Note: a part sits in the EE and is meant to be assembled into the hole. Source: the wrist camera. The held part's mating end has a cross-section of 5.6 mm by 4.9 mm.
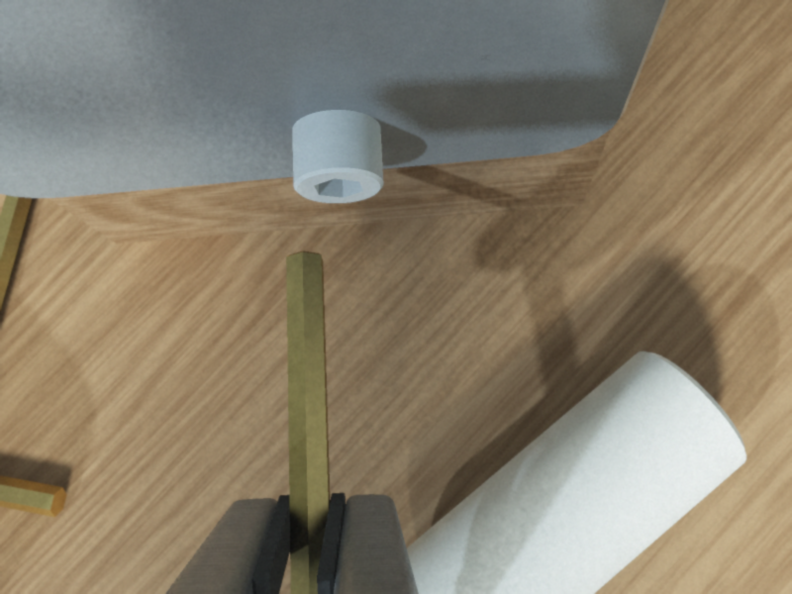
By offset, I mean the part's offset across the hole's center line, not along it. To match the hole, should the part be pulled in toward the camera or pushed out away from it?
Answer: Pulled in
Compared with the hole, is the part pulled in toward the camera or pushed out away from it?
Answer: Pushed out
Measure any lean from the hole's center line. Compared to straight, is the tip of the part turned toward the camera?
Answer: No
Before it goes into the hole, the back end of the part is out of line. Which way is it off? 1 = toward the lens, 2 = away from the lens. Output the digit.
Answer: 1
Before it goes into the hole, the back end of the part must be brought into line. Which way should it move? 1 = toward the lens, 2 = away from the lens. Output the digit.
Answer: 2
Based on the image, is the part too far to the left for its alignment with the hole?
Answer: Yes
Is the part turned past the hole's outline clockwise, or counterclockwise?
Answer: clockwise
